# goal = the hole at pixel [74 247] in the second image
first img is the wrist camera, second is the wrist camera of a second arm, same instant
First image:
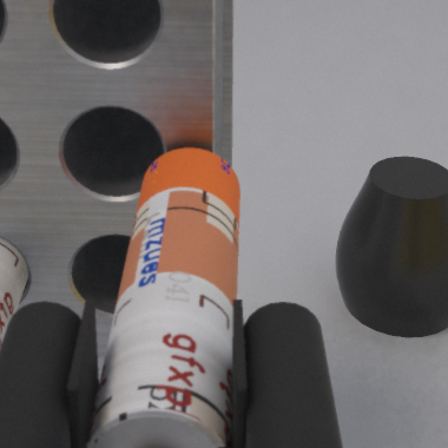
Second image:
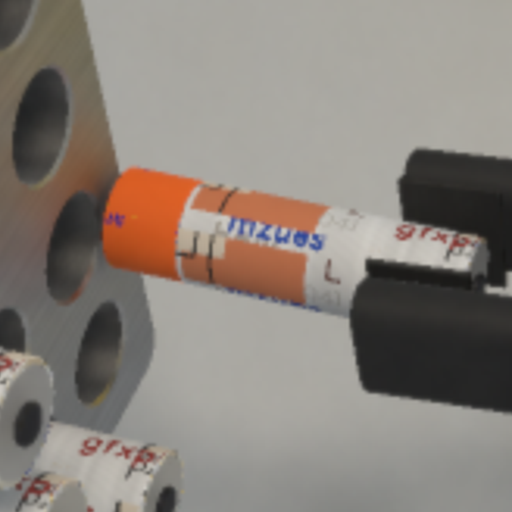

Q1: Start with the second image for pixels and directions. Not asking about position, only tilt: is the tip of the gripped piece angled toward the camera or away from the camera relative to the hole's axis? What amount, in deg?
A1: 0°

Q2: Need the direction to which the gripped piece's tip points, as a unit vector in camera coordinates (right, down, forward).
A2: [-0.95, -0.20, 0.23]

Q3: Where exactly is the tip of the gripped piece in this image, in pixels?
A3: (123, 216)

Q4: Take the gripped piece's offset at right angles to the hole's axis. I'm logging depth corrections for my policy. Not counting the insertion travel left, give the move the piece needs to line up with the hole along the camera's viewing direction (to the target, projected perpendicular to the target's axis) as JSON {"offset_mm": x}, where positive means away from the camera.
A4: {"offset_mm": -14.3}

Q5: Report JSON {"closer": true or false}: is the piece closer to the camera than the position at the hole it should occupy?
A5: {"closer": false}

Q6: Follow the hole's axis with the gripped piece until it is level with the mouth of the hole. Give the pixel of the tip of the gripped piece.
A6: (116, 215)

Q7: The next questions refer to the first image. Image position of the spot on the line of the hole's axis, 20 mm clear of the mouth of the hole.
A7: (95, 213)

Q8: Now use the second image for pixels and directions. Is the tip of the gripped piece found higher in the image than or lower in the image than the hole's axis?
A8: Higher

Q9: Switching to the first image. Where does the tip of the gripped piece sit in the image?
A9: (191, 190)

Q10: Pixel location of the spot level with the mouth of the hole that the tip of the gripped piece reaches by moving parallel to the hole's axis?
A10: (191, 186)

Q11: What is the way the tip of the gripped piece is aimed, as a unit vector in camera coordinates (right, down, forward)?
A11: [0.05, -0.39, 0.92]

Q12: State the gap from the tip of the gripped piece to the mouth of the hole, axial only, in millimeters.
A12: 1.4

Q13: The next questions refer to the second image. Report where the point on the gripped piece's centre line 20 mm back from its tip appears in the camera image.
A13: (228, 238)

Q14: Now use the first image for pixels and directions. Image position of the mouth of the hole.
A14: (112, 154)

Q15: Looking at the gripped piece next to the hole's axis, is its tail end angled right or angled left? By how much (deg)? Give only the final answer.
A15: 0°
